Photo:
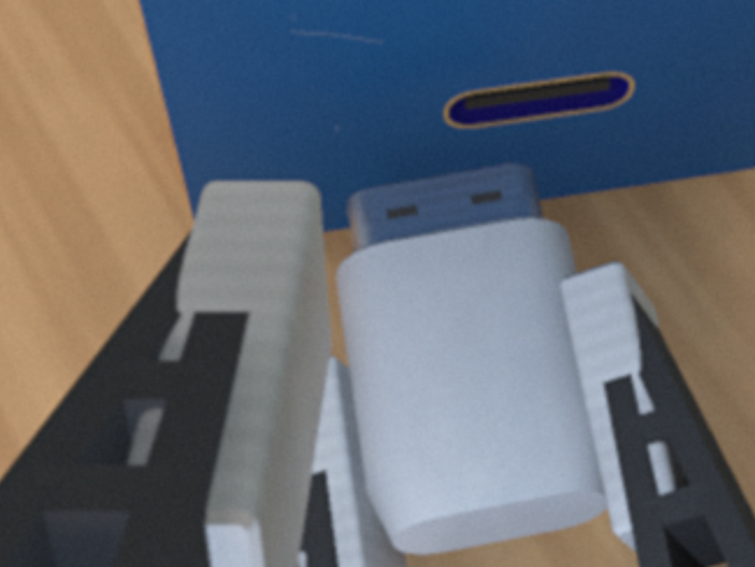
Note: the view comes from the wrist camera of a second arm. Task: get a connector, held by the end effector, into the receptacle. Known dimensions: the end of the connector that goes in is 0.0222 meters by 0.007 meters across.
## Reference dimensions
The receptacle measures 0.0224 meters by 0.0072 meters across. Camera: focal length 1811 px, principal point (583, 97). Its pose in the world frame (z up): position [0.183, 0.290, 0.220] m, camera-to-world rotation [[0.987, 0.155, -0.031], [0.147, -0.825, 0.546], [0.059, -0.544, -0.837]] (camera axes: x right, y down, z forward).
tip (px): (440, 189)
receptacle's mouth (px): (539, 100)
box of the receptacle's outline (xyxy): [448, 75, 629, 124]
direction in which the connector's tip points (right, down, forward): [-0.20, -0.83, 0.52]
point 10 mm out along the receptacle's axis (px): (555, 170)
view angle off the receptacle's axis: 58 degrees
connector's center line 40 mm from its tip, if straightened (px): (499, 511)
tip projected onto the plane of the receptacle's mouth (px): (427, 120)
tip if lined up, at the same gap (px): (554, 168)
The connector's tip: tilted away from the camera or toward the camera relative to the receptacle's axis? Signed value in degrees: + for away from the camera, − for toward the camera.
0
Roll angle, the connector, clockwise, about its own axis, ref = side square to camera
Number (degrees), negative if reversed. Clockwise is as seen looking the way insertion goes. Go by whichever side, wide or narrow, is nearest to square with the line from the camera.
+2
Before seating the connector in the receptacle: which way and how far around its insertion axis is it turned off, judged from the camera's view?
counterclockwise 3°
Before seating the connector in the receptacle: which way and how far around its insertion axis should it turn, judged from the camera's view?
clockwise 3°
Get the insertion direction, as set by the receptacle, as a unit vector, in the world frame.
[-0.34, 0.94, 0.00]
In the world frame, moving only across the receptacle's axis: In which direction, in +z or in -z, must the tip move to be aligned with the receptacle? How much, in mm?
+z, 1.0 mm
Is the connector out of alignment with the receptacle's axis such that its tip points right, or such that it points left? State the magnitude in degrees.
0 degrees
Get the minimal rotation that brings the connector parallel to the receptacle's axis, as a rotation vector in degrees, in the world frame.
[0, 0, 0]
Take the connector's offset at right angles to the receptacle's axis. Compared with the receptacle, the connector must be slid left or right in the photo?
Right
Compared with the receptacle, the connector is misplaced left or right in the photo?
Left
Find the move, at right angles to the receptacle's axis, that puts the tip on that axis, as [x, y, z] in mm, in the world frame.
[12.8, 4.6, 1.0]
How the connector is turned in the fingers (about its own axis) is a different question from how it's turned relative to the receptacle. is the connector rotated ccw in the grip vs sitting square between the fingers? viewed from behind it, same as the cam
no
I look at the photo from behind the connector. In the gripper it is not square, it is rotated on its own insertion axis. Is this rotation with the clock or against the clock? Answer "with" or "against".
with
